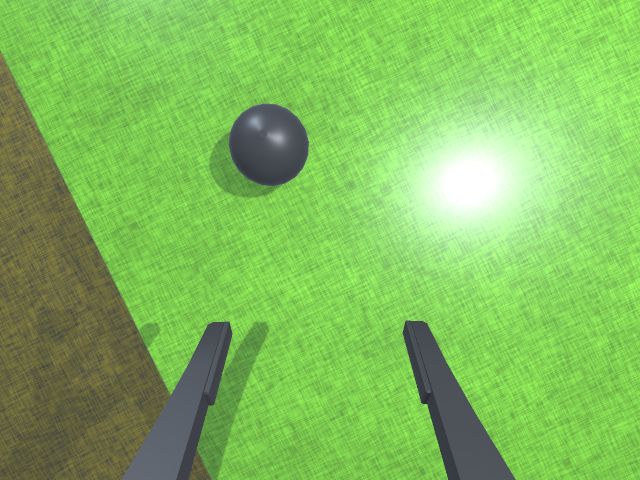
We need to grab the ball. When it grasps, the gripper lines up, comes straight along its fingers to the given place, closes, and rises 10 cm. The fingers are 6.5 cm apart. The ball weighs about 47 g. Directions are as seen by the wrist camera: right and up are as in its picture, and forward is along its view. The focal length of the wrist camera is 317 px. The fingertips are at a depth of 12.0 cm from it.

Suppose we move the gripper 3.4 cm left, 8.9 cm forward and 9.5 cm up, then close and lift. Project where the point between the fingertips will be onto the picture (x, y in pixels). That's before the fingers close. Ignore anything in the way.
[267, 144]

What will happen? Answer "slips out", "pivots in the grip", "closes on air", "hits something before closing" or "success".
success

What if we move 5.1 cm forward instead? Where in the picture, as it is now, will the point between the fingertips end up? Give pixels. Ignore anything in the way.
[318, 300]

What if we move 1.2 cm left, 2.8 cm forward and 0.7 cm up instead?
[291, 295]
